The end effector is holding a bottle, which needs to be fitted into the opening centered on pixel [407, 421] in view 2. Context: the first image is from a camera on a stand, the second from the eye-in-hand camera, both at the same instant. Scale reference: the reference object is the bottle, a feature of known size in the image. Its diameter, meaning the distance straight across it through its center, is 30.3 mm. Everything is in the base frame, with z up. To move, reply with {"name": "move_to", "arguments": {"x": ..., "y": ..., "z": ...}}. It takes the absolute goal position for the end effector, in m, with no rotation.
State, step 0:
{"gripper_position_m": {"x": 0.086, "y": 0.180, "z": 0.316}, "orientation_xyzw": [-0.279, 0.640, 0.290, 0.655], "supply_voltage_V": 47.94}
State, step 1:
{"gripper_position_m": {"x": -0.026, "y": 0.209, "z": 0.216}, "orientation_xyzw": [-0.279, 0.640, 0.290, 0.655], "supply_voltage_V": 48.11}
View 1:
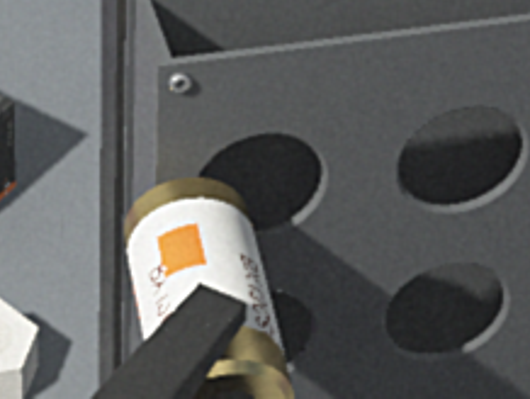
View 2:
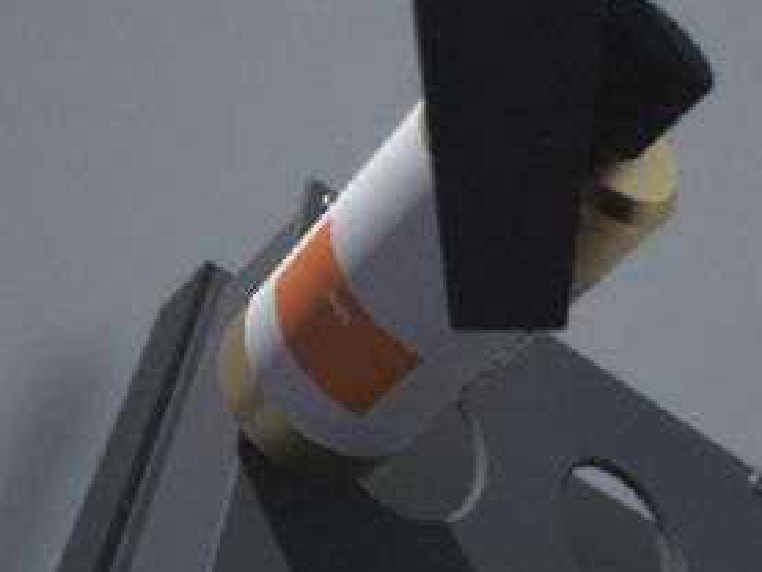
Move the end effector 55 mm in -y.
{"name": "move_to", "arguments": {"x": -0.026, "y": 0.154, "z": 0.216}}
